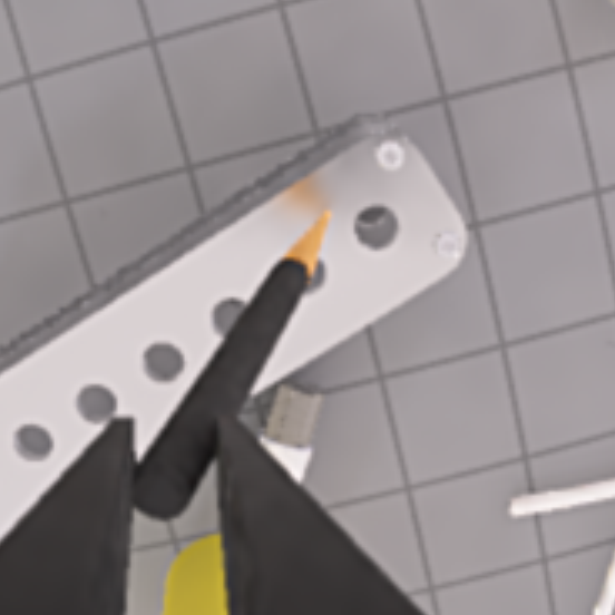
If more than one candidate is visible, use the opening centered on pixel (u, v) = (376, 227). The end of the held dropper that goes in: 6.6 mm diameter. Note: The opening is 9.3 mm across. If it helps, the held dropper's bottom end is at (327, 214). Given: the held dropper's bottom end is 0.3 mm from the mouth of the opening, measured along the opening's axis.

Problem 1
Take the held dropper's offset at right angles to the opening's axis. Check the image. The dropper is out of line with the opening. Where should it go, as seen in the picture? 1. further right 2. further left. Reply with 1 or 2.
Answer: 1

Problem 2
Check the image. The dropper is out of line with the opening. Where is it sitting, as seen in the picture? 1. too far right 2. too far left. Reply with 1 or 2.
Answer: 2

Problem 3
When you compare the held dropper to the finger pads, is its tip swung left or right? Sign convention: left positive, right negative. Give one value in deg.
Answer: -16

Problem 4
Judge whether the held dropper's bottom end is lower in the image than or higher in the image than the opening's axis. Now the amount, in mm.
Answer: higher, 3 mm

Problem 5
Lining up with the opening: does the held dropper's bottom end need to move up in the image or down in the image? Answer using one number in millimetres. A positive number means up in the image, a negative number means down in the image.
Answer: -3

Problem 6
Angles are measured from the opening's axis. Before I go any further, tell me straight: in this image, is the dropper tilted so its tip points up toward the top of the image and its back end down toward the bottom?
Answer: Yes

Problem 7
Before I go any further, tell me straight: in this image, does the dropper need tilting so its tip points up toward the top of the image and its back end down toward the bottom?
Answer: No

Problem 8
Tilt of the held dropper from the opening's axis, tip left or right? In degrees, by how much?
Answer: right, 9 deg

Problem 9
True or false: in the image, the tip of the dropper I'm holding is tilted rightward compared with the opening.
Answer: True
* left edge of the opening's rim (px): (354, 227)
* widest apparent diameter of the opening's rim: 45 px
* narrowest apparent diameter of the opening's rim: 44 px
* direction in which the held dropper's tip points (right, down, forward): [0.27, -0.24, 0.93]
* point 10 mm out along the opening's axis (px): (380, 237)
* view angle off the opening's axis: 12 deg
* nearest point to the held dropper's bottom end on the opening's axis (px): (376, 228)
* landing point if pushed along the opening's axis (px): (327, 214)
